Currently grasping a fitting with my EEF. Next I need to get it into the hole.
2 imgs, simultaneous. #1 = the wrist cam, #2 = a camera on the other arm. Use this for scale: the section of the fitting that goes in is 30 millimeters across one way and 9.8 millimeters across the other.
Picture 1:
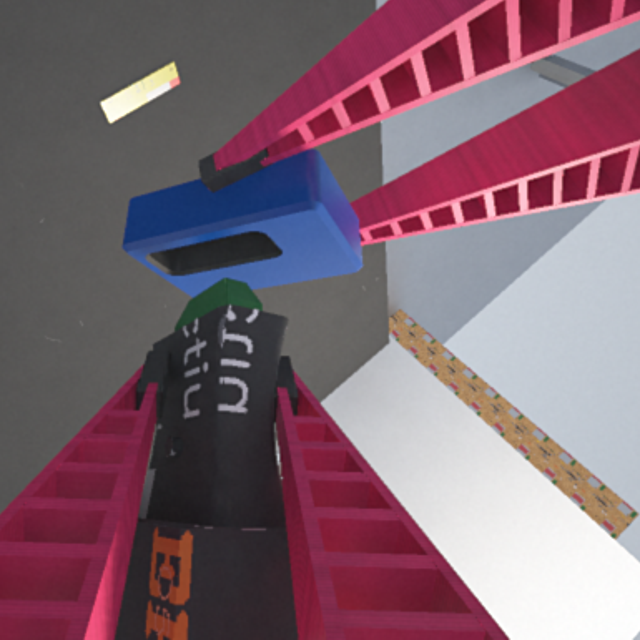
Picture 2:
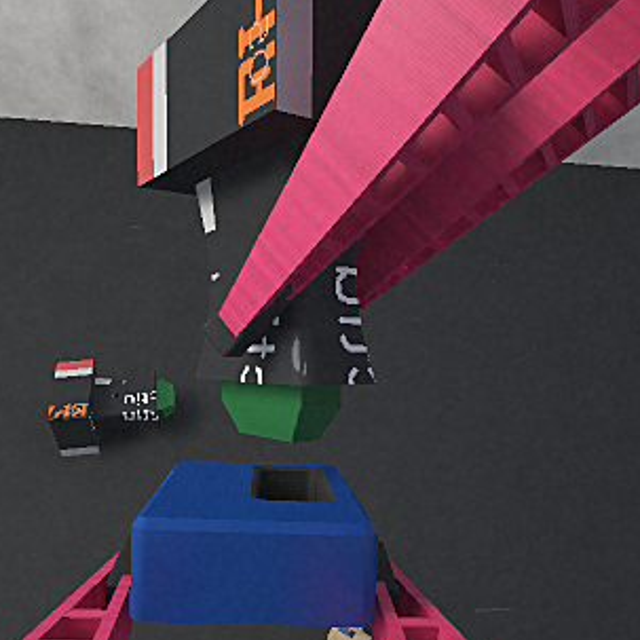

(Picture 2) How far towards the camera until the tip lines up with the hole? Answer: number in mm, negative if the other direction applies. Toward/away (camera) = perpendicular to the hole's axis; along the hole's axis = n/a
-0.2

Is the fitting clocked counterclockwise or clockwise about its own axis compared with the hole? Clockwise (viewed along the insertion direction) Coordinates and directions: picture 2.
Counterclockwise

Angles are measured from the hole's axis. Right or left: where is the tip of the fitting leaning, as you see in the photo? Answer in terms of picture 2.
right

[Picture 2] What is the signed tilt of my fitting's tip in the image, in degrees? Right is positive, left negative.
1.7°

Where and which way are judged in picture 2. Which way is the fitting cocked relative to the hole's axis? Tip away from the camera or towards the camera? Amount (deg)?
0.4° towards

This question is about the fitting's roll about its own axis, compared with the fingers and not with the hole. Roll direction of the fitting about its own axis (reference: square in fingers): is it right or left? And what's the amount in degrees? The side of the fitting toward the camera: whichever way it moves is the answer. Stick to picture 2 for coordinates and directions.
28.4° left

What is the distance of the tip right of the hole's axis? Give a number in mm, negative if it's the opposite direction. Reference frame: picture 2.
-3.0

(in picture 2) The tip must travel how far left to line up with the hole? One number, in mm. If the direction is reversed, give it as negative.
-3.0
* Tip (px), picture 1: [216, 292]
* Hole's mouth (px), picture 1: [212, 255]
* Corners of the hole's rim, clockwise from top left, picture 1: [144, 256], [260, 231], [282, 254], [173, 276]
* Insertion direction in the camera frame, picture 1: [0.04, -0.88, 0.47]
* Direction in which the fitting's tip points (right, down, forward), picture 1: [0.03, -0.89, 0.45]
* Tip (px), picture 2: [276, 435]
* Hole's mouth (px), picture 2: [290, 481]
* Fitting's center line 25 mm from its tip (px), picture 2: [277, 311]
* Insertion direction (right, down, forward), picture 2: [-0.03, 1.00, 0.08]
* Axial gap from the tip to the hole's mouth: 9.2 mm
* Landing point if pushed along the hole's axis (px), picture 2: [275, 480]
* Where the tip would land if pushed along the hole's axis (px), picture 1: [218, 260]
